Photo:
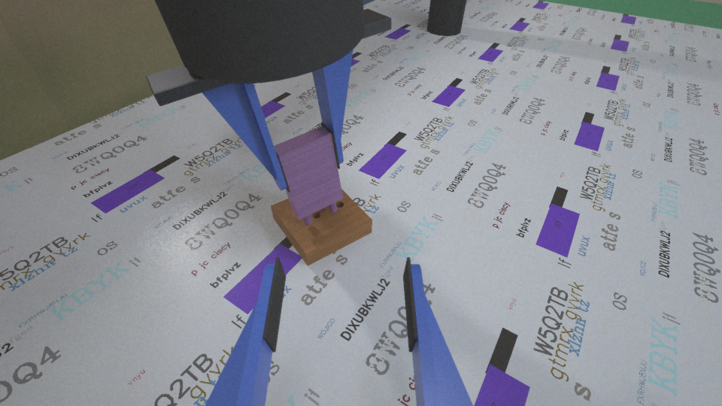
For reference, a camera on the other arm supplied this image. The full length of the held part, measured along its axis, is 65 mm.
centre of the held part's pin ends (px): [321, 216]
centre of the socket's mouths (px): [328, 209]
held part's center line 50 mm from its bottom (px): [306, 160]
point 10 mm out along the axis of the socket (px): [327, 199]
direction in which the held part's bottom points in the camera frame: [0.10, 0.71, 0.70]
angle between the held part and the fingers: 0°
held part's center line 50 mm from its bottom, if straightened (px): [315, 159]
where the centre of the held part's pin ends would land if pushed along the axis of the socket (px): [321, 220]

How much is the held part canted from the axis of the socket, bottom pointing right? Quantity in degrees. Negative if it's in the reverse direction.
6

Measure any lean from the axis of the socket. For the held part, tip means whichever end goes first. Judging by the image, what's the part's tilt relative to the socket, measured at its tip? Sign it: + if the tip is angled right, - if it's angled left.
6°

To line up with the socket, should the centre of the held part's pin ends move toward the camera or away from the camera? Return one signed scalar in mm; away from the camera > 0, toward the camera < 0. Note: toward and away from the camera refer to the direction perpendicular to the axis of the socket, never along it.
10.0

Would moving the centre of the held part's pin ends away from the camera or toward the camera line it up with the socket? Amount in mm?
away, 10.0 mm

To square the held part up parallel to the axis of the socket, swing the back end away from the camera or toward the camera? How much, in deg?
0°
